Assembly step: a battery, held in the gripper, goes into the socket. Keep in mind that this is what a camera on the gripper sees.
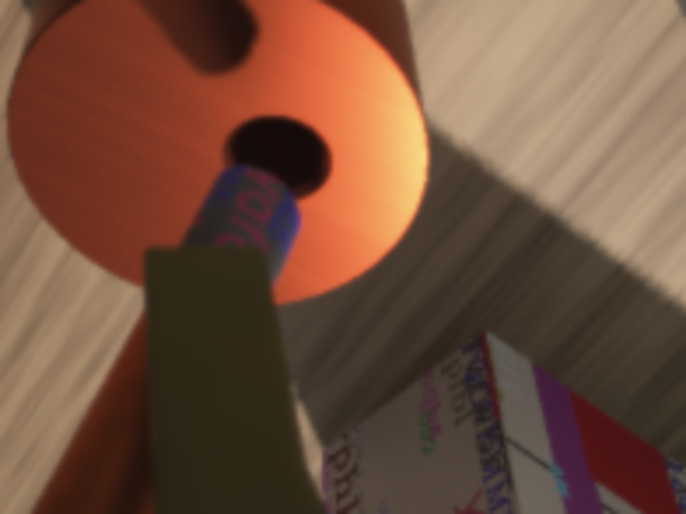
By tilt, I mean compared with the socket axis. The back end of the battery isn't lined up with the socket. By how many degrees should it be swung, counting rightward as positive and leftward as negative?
+19°
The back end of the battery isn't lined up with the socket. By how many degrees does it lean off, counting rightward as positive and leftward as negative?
-19°
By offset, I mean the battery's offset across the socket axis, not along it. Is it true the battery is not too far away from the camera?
Yes
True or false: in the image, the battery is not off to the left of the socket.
False
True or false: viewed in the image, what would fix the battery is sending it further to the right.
True
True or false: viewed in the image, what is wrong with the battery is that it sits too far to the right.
False
